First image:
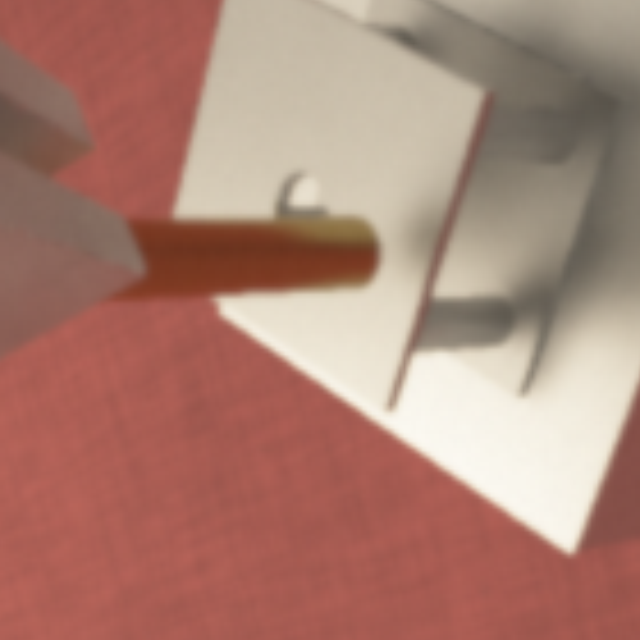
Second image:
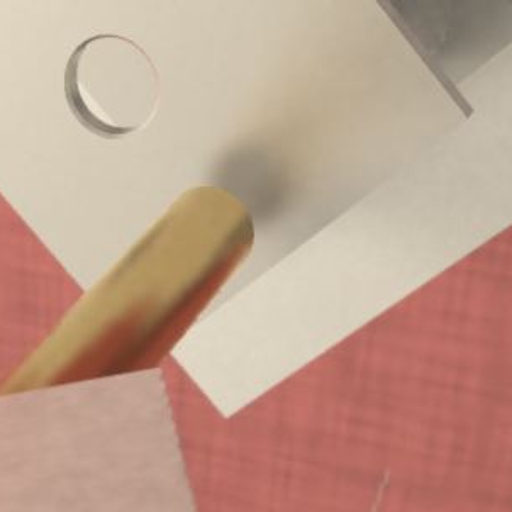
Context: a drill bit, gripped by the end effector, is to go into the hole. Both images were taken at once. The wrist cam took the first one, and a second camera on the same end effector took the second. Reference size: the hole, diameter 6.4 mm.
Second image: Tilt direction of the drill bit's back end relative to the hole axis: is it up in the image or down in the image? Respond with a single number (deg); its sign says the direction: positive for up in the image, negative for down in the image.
0
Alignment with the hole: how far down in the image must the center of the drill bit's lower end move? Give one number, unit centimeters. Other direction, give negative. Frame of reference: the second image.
-0.67
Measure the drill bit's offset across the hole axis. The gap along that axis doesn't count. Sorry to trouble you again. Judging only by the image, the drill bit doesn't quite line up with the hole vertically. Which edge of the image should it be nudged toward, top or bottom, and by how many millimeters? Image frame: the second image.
Top, 6.7 mm
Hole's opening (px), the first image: x=301, y=211
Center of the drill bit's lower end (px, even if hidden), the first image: x=360, y=253
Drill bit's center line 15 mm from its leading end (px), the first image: x=230, y=257
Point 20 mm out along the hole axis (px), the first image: x=128, y=213
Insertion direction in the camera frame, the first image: [0.71, -0.20, 0.68]
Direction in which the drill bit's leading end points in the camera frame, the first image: [0.71, -0.20, 0.68]
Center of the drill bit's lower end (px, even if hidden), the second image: x=212, y=228
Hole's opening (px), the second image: x=111, y=87
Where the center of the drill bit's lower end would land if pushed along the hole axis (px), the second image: x=229, y=208
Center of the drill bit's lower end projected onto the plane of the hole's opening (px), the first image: x=387, y=252
